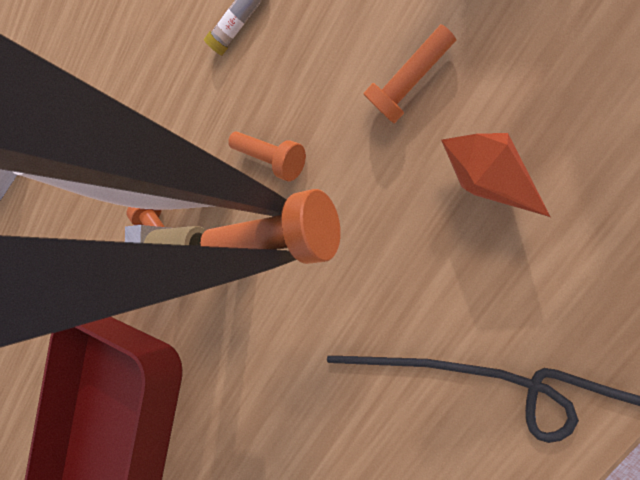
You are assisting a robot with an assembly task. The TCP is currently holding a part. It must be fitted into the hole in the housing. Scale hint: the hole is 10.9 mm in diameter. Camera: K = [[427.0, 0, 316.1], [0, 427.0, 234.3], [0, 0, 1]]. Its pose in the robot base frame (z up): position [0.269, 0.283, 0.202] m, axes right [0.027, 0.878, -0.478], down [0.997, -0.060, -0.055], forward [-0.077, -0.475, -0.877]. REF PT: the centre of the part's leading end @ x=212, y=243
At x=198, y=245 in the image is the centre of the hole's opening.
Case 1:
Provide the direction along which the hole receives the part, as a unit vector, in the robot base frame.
[0.00, -1.00, 0.00]
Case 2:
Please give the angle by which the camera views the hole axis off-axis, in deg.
46
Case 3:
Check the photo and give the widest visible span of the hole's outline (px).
27
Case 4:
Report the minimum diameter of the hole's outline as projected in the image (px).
19
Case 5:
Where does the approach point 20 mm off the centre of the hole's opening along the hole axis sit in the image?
x=237, y=243
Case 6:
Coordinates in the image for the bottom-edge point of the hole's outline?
x=199, y=259
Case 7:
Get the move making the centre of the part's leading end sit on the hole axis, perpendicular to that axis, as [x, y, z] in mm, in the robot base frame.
[-1.2, 0.0, -19.9]
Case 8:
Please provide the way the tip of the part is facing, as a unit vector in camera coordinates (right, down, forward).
[-0.84, 0.13, 0.53]
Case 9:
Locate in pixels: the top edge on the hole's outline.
x=198, y=232
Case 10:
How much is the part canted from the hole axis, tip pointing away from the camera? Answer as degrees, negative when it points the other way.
4
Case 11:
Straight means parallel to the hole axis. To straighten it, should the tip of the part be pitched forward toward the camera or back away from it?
The tip should be pitched forward toward the camera.
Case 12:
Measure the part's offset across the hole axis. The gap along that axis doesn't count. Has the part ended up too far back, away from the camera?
No
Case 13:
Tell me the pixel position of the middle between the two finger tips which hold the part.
x=288, y=233
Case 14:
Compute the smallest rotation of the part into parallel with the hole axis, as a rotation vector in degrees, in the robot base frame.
[-4, 0, -4]
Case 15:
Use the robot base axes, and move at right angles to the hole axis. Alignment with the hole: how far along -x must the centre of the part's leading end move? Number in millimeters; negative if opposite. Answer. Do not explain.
1
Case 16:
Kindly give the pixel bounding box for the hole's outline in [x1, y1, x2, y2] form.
[189, 232, 208, 259]
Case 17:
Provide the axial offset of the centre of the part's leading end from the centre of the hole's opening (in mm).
25
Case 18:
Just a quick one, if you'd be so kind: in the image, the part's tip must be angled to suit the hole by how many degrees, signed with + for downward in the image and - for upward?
-4°
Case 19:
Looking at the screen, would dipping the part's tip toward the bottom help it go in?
No
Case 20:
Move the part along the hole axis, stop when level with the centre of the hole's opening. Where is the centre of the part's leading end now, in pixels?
x=159, y=247
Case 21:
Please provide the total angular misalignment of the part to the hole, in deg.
6
